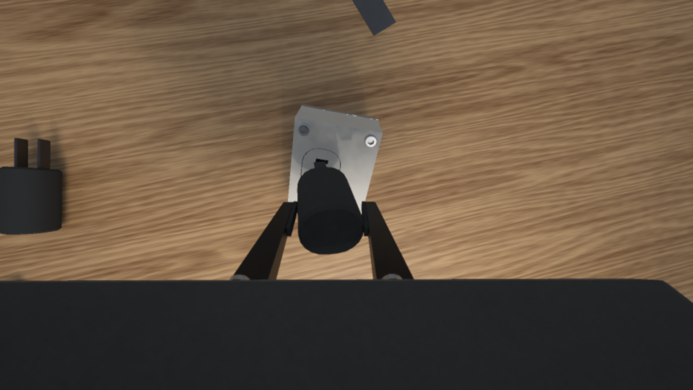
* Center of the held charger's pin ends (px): (319, 173)
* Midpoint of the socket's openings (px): (320, 171)
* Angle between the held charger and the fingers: 10 deg
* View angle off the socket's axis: 26 deg
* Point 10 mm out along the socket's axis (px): (319, 178)
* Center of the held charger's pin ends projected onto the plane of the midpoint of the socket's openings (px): (320, 169)
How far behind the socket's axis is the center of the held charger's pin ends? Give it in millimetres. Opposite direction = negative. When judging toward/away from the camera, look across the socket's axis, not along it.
-1.4
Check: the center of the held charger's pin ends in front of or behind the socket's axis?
In front
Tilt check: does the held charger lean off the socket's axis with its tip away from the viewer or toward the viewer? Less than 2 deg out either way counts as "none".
Away
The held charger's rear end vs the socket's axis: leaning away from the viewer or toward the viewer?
Toward
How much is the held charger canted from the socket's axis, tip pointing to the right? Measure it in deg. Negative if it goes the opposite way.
-8
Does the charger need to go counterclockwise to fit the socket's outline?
No
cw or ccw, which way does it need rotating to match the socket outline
cw
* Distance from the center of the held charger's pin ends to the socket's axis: 1.4 mm
